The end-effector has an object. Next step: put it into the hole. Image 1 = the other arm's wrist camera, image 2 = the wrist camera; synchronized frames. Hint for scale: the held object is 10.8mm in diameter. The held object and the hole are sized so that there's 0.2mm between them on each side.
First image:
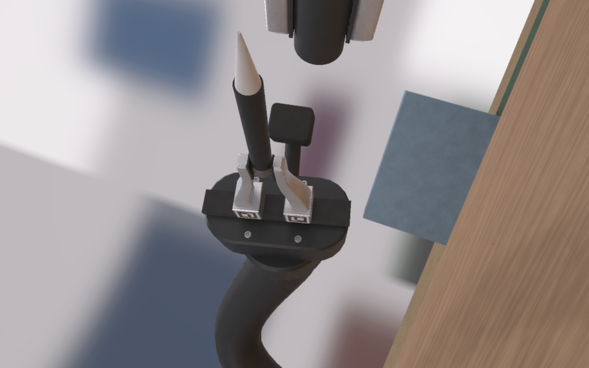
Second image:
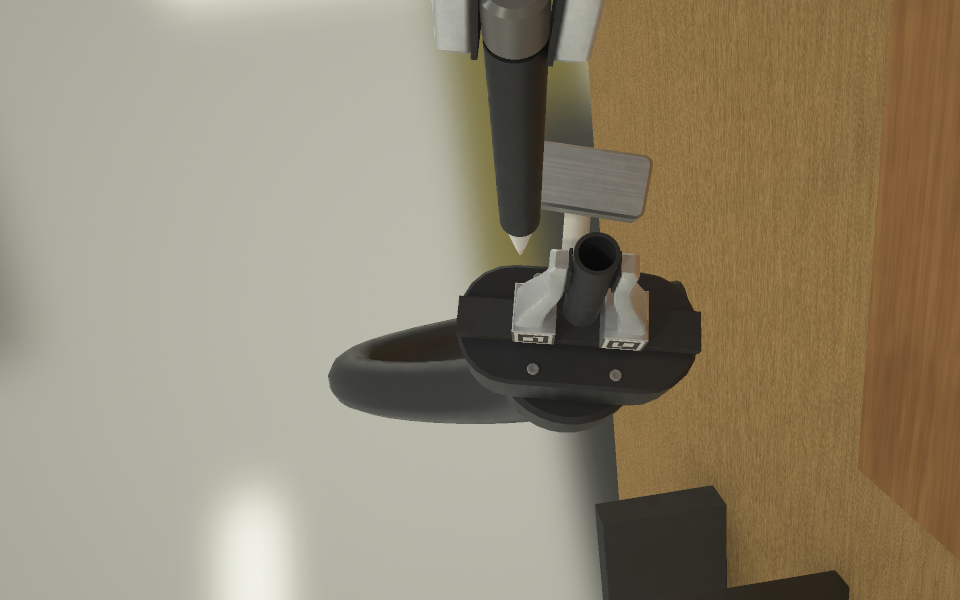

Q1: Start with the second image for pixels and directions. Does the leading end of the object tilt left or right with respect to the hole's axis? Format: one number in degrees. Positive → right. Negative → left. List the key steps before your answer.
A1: Leading end at (520, 253)
50 mm back along its center line: (518, 174)
If it were straight, that would be at (518, 174)
The difference has a component of 0.0 px left
At about 4.37 px/mm, that's 0.0 / 4.37 = 0.0 mm
Its back end leans asin(0.0 / 50) = 0° that way
Answer: 0
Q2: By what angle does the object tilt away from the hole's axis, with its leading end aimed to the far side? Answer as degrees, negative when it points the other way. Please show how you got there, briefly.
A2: If it were straight, the object would be seen about 21° from end-on
It's seen about 21° from end-on
Its back end leans 21 - 21 = 0°
Answer: 0
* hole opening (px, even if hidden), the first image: (318, 44)
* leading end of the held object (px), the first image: (238, 32)
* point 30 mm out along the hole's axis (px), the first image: (312, 100)
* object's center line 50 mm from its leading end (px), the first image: (254, 117)
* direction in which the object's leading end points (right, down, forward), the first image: [0.01, -0.33, -0.95]
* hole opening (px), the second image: (597, 253)
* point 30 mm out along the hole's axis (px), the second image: (609, 211)
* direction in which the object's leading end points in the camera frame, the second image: [0.07, 0.29, 0.95]
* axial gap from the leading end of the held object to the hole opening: 0.2 mm
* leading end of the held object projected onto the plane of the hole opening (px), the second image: (520, 253)
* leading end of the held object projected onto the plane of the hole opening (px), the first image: (238, 32)
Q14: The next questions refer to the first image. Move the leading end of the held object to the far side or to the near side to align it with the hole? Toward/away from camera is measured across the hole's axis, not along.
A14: near side
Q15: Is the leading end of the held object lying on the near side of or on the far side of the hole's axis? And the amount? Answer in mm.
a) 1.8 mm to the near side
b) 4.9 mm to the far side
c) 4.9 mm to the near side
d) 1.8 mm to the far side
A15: b
